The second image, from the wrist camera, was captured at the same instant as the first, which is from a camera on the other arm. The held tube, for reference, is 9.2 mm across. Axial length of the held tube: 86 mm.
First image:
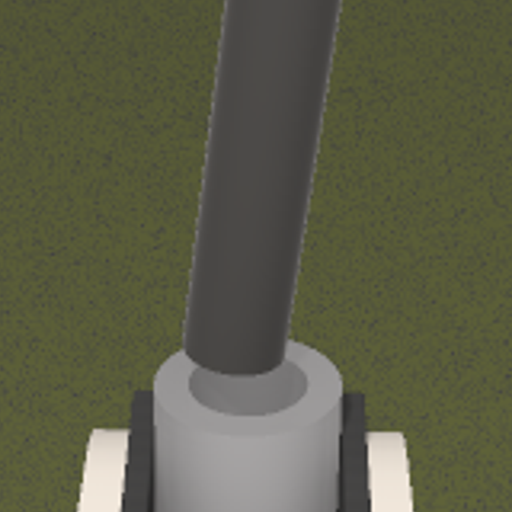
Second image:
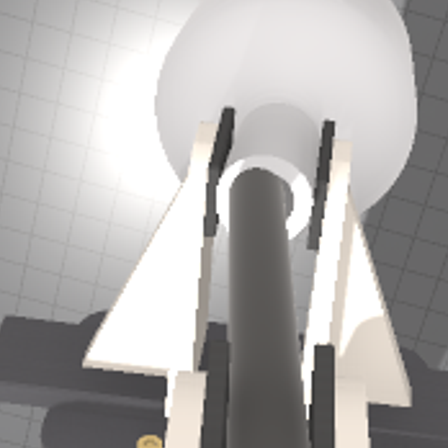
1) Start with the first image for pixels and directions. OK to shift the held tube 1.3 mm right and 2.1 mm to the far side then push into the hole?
No. That move goes the wrong way. Swing the held tube's tail end 7 degrees left, pivoting on its tip. Shift the held tube 1.3 mm right and 2.1 mm to the near side. Then push it straight in.
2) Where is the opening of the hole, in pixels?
(248, 382)
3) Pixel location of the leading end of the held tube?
(233, 347)
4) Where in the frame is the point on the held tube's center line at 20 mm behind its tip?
(263, 141)
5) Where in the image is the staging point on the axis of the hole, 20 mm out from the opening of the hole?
(251, 174)
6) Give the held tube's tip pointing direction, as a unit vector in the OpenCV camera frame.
[-0.15, 0.90, 0.41]
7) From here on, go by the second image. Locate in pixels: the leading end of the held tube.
(256, 193)
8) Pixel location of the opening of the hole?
(264, 201)
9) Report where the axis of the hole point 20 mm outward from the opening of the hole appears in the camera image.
(252, 247)
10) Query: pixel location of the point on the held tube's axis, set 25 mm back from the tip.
(259, 256)
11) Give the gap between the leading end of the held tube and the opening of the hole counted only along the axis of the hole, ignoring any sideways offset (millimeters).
2.3 mm
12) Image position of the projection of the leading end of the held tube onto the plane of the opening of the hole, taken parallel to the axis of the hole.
(257, 188)
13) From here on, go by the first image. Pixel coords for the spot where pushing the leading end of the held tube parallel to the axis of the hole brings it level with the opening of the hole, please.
(233, 369)
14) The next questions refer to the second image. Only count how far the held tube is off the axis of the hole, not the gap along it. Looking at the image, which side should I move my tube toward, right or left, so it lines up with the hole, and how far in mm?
Right, 1.6 mm
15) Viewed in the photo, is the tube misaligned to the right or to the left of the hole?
Left
